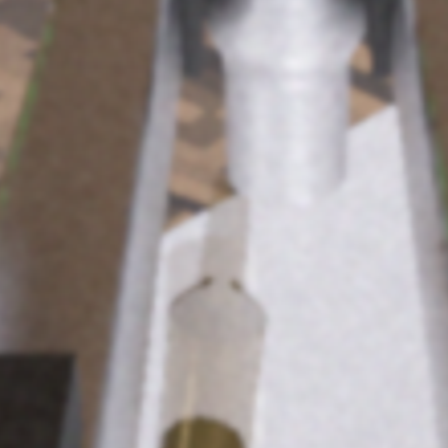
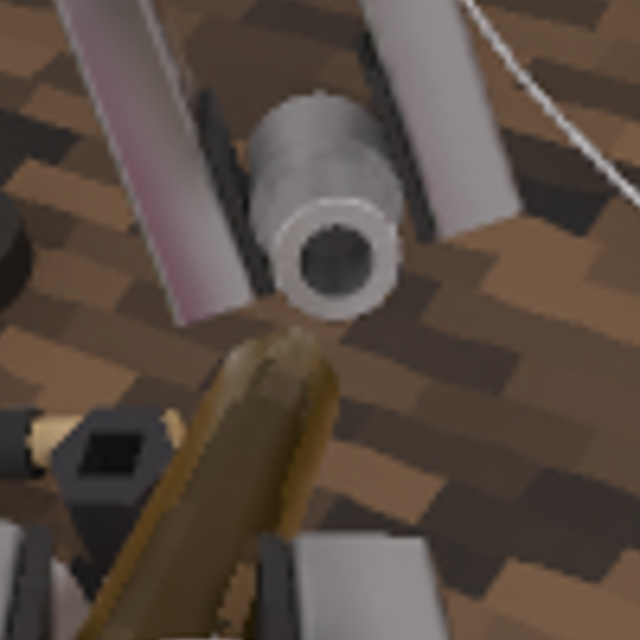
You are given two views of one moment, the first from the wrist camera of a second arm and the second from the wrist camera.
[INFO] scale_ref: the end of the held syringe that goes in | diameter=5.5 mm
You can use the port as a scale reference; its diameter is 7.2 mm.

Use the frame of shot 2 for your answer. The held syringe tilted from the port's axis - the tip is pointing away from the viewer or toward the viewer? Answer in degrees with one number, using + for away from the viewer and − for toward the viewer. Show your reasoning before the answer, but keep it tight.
Tip at (296, 350)
50 mm back along its center line: (222, 522)
If it were straight, that would be at (326, 580)
The difference has a component of 68.6 px toward the viewer
At about 12.39 px/mm, that's 68.6 / 12.39 = 5.5 mm
Its tail end leans asin(5.5 / 50) = 6° that way, so its tip points away from the viewer
So: 6
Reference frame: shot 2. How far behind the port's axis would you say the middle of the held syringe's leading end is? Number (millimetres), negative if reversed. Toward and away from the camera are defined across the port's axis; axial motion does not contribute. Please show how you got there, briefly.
Shot 2: tip at (296, 350), port at (336, 261)
Shot 1: tip at (232, 186), port at (287, 172)
Let g be the gap along the axis, d the offset away from shot 2's camera, and s the offset to the right in shot 2
s ≈ -5.1 mm
In shot 2 it looks 7.4 mm out along the axis: 0.31 g + 0.95 d + 0.04 s = 7.4
In shot 1 it looks 1.5 mm out along the axis: 0.81 g - 0.57 d - 0.09 s = 1.5
Solving: g = 5.6 mm, d = 6.2 mm
So: 6.2
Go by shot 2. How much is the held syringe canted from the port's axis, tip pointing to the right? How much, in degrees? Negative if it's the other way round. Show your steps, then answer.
Tip at (296, 350)
50 mm back along its center line: (222, 522)
If it were straight, that would be at (326, 580)
The difference has a component of 93.2 px to the left
At about 13.65 px/mm, that's 93.2 / 13.65 = 6.8 mm
Its tail end leans asin(6.8 / 50) = 8° that way, so its tip points to the right
So: 8
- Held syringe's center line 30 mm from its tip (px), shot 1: (205, 424)
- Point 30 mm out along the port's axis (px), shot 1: (288, 397)
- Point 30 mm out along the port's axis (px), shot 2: (358, 370)
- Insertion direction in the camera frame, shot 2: [0.03, -0.38, 0.93]
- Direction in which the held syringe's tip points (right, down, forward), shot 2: [0.18, -0.29, 0.94]
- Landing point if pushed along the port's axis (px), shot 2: (294, 330)
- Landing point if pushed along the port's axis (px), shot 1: (231, 143)
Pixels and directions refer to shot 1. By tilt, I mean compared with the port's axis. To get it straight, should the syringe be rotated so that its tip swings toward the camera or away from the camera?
Toward the camera
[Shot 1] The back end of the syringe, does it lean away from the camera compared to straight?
No
